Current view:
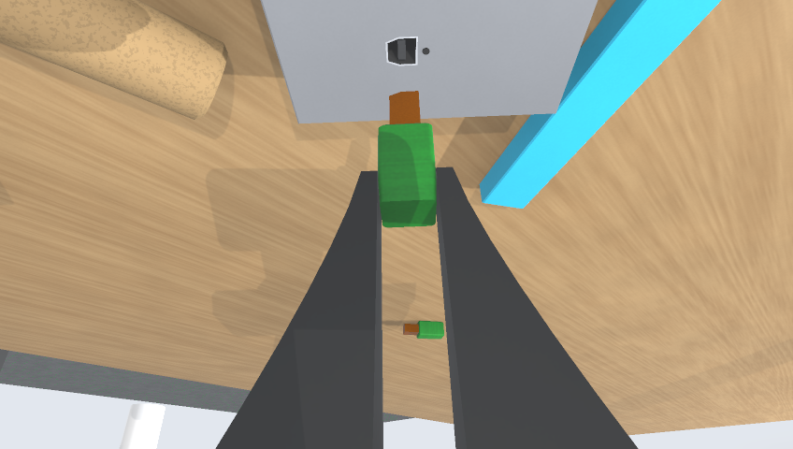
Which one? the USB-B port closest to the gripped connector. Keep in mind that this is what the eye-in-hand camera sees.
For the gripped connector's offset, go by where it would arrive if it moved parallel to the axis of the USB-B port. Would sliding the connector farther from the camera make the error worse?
No
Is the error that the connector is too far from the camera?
No
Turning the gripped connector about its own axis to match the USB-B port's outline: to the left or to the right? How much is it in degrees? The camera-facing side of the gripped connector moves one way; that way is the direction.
right, 1 degree
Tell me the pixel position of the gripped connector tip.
(404, 102)
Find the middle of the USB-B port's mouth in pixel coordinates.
(401, 51)
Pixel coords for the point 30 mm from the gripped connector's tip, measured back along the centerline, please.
(408, 201)
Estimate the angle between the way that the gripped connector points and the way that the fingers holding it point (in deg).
6 degrees
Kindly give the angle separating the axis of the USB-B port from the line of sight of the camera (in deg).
38 degrees
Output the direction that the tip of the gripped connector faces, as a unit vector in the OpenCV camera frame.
[-0.02, -0.86, 0.51]
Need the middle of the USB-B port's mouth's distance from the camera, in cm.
13.6 cm
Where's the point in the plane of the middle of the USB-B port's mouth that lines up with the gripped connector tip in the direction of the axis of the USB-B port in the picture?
(401, 48)
